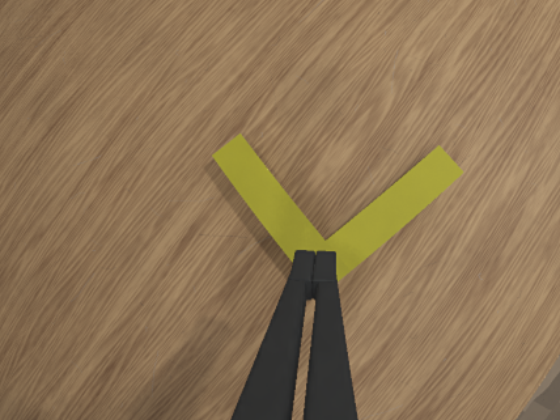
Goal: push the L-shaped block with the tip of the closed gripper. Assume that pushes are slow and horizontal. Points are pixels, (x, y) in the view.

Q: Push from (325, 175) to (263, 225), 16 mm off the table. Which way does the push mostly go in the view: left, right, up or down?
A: left

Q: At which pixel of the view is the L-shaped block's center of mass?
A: (332, 211)

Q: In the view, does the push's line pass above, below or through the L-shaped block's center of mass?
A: Above it

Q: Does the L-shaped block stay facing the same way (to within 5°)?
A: No
